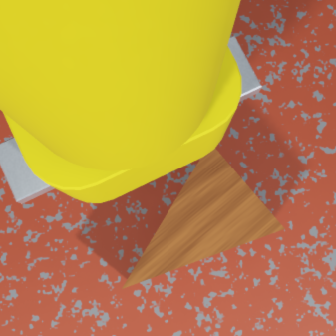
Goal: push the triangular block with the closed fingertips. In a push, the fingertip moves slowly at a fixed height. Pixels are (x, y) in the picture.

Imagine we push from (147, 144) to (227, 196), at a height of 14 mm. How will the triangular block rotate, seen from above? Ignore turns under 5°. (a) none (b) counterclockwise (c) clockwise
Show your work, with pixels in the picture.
In the picture, it goes mostly right.
The center of mass is at (202, 221).
The push's line passes above the center of mass.
Pushing right, above the center of mass, turns it clockwise.
Answer: c
